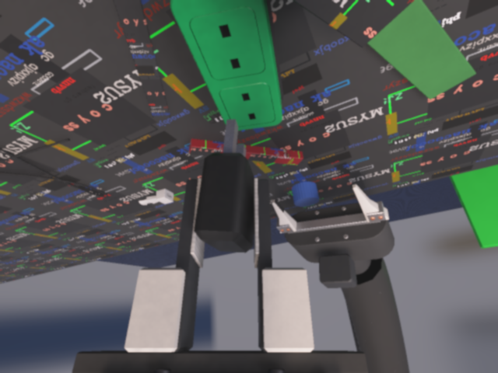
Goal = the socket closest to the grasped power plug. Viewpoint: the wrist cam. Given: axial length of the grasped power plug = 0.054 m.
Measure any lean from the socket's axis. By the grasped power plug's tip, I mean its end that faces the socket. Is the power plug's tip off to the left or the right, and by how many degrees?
The right, 5°
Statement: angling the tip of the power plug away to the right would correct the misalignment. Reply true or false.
false
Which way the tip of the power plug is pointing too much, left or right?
It points too much to the right.
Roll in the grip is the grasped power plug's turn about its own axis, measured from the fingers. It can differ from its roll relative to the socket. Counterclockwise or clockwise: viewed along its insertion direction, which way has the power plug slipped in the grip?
It has slipped counterclockwise in the grip.
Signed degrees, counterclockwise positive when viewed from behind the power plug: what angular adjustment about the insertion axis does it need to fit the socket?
+3
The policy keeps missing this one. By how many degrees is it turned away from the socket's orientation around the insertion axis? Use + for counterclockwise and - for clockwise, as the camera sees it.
-3°
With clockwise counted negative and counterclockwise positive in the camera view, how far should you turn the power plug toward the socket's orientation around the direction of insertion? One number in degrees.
+3°
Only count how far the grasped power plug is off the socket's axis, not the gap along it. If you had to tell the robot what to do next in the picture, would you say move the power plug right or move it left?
I'd say move it left.
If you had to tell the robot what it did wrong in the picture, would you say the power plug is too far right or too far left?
I'd say it's too far right.
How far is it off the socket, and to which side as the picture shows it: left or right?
4.3 mm to the right
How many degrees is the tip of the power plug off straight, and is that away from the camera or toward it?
4°, toward the camera
